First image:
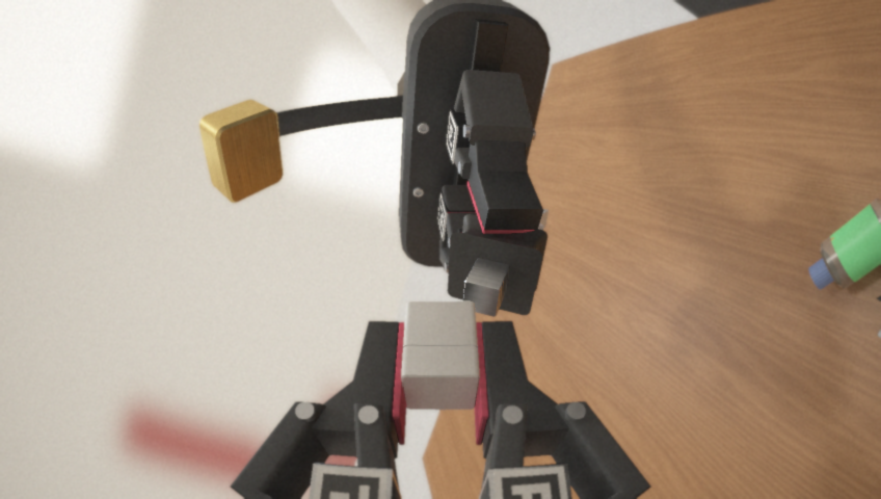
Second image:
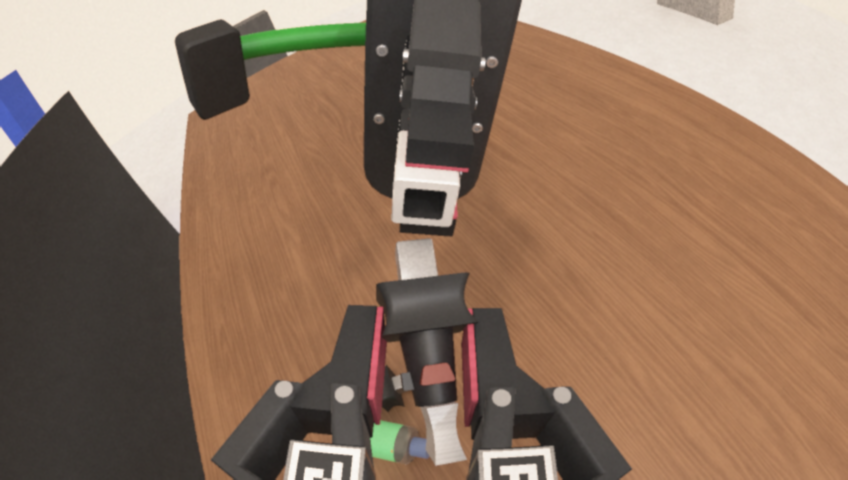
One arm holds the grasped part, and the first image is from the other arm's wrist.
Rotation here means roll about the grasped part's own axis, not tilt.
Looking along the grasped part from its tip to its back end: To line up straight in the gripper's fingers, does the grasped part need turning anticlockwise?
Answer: No
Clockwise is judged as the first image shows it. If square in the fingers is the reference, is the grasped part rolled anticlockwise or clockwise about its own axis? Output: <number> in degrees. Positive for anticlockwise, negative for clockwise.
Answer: +6
